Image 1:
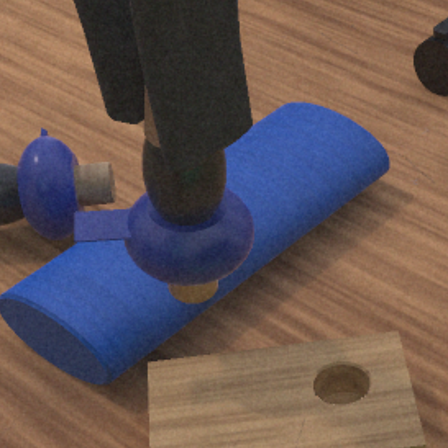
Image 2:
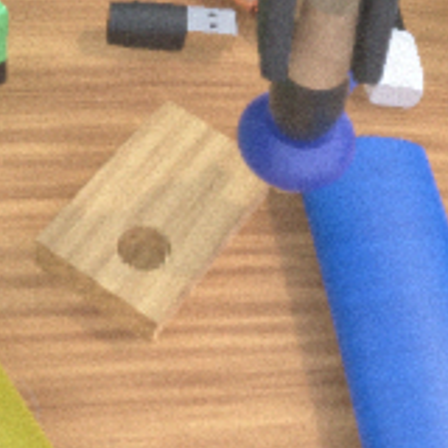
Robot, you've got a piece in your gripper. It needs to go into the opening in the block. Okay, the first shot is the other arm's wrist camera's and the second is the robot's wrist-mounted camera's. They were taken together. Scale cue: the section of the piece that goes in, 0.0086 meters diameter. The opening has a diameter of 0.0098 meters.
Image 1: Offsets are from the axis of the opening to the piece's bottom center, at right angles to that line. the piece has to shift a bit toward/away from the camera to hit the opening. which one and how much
toward, 15.2 mm
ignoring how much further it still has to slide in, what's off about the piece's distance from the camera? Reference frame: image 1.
it's too far
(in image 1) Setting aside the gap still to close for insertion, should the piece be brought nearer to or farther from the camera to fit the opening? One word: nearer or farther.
nearer
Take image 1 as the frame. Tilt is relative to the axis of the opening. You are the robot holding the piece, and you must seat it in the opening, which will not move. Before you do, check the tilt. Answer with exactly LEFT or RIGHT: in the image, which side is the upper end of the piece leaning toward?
RIGHT
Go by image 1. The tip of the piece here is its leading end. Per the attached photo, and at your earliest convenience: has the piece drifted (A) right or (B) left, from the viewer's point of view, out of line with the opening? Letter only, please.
B
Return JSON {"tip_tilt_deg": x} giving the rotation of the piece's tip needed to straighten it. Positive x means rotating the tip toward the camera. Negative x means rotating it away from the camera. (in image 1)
{"tip_tilt_deg": 5}
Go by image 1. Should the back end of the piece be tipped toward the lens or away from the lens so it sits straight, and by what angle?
Away from the lens, 5°
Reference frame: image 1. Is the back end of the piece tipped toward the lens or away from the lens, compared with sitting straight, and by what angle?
Toward the lens, 5°
